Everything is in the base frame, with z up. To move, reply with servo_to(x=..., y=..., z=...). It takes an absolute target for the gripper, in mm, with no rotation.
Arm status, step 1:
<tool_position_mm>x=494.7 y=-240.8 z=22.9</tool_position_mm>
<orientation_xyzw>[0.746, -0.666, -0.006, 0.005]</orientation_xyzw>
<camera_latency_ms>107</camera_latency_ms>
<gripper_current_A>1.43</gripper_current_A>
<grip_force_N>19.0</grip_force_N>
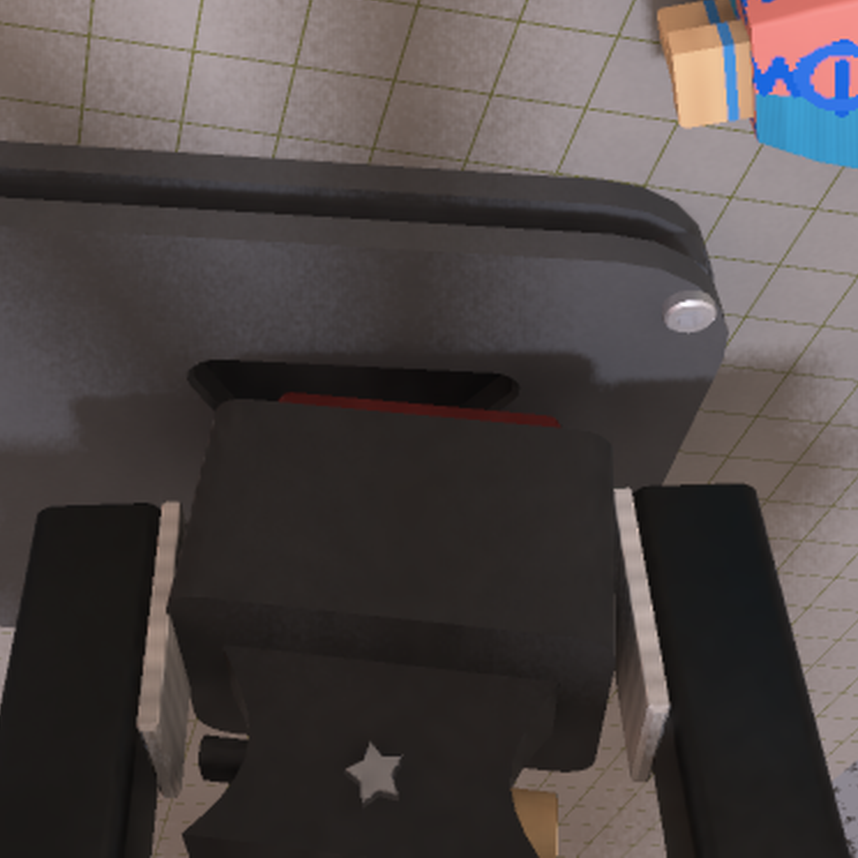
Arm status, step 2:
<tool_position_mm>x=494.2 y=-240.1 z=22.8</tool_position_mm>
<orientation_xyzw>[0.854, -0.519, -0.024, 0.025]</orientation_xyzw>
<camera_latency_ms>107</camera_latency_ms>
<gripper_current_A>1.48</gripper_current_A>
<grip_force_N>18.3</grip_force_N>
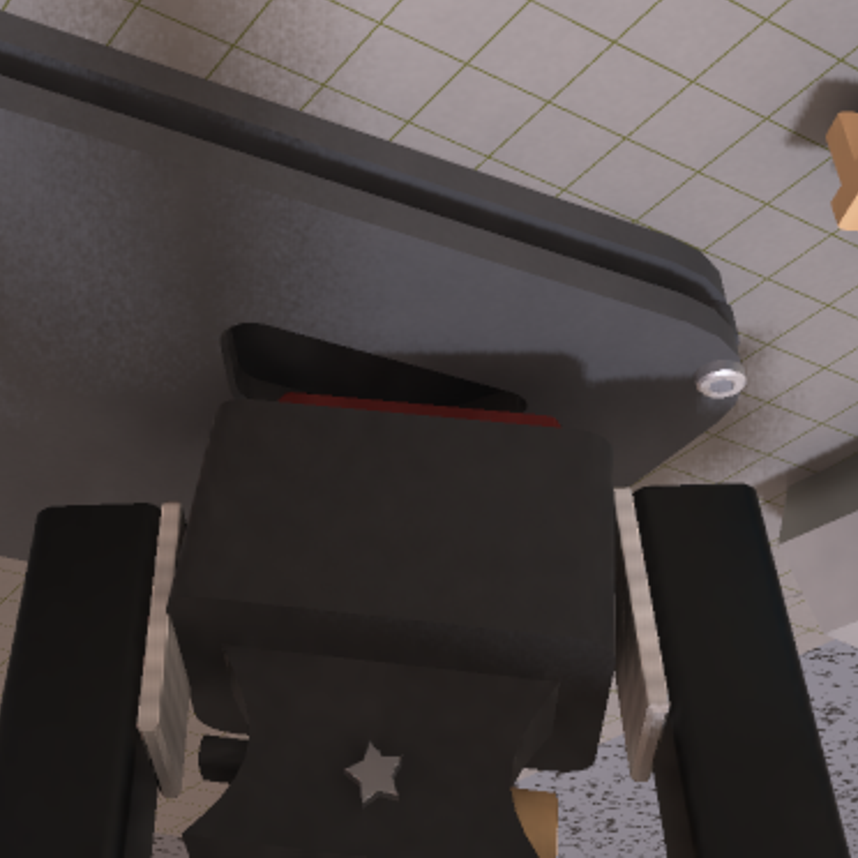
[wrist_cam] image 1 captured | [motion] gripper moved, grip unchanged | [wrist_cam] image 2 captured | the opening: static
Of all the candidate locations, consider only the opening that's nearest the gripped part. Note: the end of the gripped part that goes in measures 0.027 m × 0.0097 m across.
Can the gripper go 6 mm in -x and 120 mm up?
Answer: servo_to(x=488.2, y=-240.1, z=142.8)
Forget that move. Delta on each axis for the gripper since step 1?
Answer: x=-0.5 y=0.7 z=-0.1
